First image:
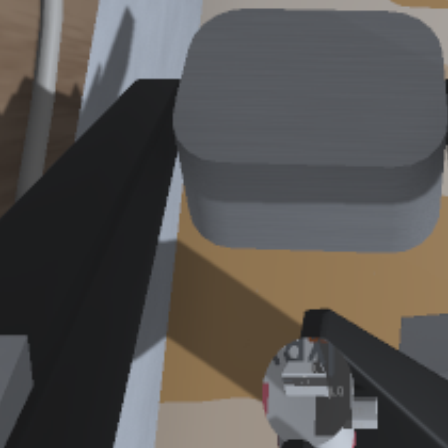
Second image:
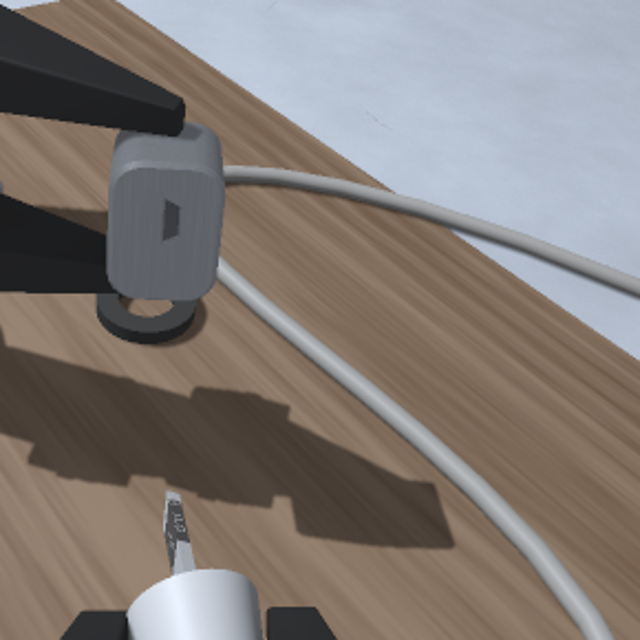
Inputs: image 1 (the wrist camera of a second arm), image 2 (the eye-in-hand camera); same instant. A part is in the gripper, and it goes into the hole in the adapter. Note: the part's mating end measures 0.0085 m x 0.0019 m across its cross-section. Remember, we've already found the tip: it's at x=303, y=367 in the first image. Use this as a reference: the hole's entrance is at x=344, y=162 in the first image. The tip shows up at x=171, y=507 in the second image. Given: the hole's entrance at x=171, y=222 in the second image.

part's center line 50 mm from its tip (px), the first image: x=314, y=426
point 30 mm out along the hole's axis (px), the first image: x=346, y=273
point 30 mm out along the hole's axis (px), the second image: x=170, y=313
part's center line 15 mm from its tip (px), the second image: x=189, y=598
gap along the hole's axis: 66 mm
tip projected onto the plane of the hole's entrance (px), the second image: x=173, y=255
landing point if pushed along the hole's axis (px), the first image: x=288, y=155
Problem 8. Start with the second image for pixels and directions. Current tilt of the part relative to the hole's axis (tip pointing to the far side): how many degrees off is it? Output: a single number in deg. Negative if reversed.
0
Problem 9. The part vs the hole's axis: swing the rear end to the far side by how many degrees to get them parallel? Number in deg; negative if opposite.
0
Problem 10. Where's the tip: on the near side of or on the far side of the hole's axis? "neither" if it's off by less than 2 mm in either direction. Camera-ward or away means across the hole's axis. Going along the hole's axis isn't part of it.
far side
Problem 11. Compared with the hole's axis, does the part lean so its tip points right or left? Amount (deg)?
left, 10°
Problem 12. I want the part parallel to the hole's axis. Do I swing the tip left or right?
right
